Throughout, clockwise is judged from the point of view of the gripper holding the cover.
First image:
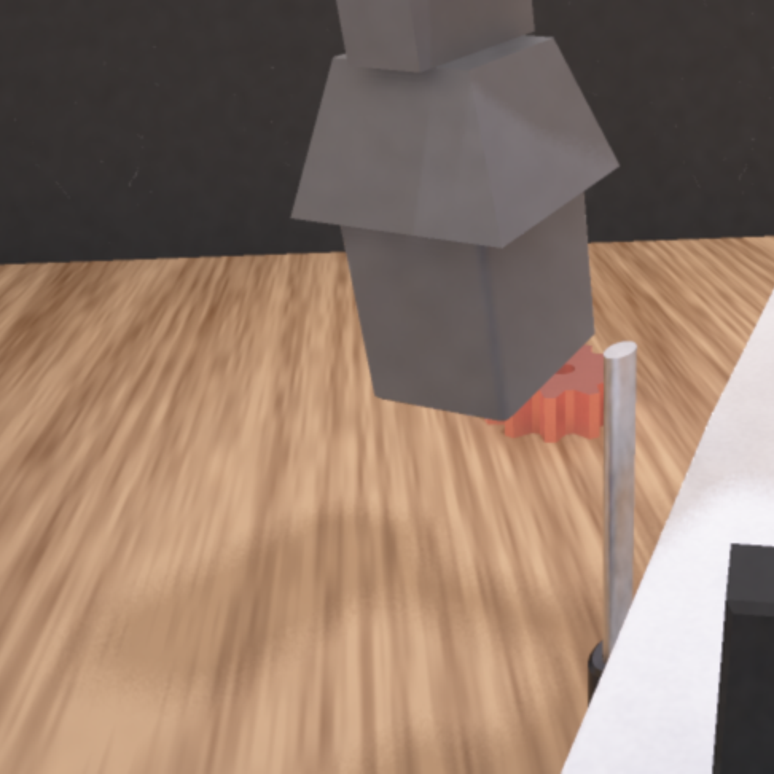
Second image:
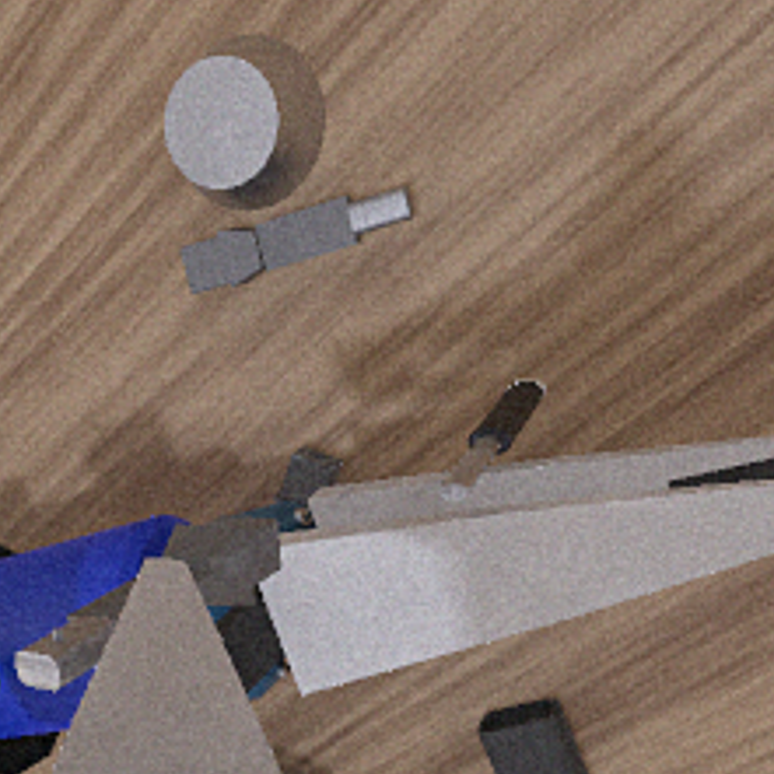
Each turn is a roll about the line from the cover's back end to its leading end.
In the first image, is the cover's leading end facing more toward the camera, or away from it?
Away
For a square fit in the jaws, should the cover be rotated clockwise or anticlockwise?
Clockwise
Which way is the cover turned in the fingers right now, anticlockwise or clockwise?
Anticlockwise
